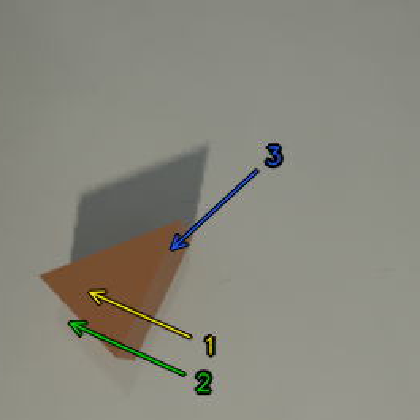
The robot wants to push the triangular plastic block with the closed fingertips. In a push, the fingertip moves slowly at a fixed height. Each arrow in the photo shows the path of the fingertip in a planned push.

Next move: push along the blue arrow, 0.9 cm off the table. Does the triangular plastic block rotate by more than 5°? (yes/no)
no
